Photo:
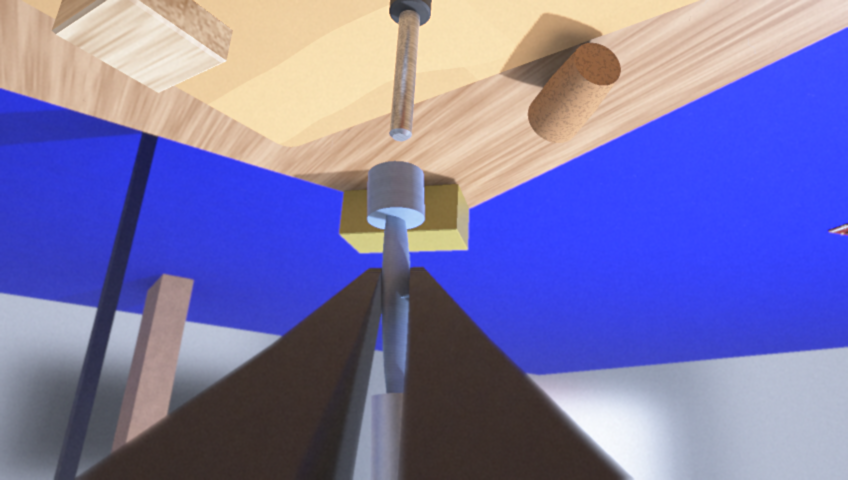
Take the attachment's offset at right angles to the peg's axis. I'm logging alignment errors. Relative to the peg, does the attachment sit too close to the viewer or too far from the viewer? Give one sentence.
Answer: It sits too close to the viewer.
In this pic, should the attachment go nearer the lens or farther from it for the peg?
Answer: Farther
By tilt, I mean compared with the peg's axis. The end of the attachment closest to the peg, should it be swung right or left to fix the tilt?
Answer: It should be swung right.
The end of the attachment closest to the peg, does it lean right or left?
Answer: It leans left.
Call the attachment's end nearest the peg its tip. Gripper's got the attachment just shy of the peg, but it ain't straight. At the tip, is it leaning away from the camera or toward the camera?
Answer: Away
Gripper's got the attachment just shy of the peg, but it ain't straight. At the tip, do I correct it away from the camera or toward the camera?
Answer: Toward
